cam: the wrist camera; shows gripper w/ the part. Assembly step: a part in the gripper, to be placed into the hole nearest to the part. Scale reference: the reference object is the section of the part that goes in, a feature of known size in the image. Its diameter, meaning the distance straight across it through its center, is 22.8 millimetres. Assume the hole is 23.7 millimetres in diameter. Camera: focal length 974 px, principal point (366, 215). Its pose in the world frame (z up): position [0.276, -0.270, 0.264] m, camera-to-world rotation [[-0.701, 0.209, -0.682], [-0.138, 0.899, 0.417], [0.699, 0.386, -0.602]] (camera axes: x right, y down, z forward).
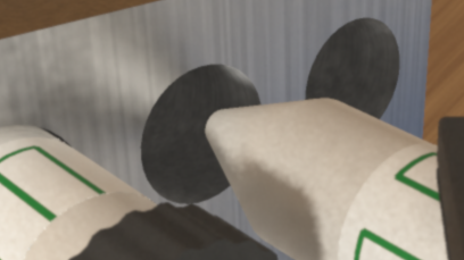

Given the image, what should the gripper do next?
Shift the part 2.5 mm down in the image and 1.3 mm farther from the camera. Then push it straight in.
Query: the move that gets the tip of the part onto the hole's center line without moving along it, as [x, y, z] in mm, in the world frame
[0.2, 2.8, 0.0]
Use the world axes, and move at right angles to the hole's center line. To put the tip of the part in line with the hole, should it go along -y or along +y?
+y
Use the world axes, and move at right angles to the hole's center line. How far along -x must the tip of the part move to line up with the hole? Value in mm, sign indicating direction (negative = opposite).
-0.2
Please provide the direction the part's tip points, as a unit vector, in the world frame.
[0.00, 0.00, -1.00]
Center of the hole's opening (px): (204, 135)
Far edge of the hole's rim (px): (250, 160)
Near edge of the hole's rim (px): (152, 107)
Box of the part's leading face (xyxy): [205, 109, 234, 143]
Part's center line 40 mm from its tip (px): (405, 227)
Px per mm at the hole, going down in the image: 6.2
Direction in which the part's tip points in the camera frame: [-0.70, -0.39, 0.60]
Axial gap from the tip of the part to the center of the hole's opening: 3.6 mm
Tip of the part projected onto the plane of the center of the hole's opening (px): (206, 119)
